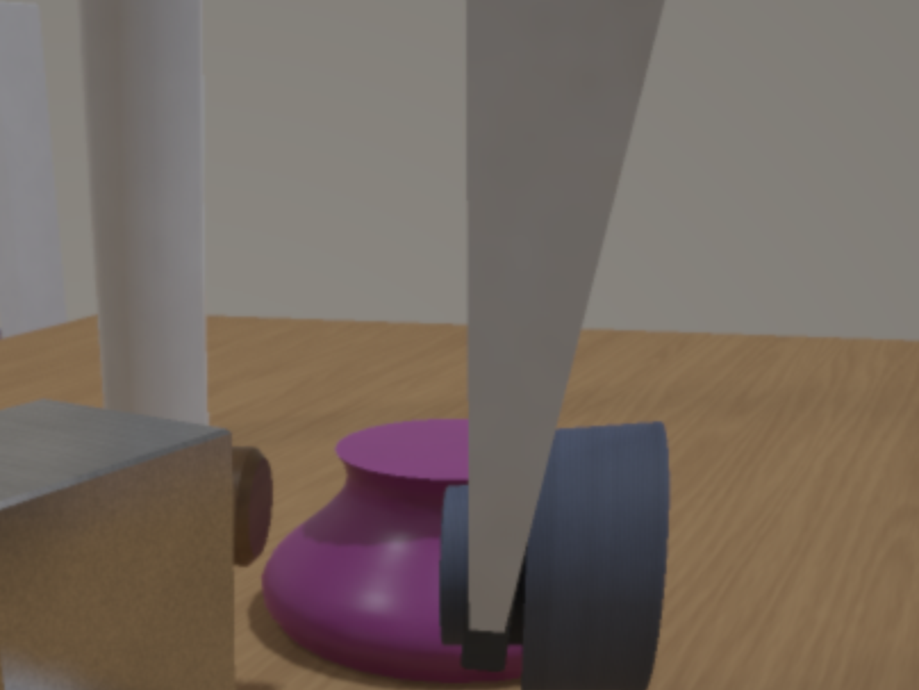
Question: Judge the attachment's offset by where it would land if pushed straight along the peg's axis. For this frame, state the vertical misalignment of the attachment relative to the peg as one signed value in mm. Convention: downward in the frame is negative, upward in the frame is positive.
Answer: -9.1 mm

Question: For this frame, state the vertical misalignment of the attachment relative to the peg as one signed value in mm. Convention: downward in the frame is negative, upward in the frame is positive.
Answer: -9.1 mm

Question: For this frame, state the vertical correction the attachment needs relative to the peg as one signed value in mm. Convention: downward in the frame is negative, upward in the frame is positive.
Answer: +9.1 mm

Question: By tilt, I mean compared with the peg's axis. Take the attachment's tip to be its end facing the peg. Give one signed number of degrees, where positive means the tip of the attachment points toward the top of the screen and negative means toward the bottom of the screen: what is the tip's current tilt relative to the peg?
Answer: -5.5

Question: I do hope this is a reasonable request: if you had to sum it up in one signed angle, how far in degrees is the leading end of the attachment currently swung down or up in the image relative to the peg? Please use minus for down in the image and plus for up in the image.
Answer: -5.5°
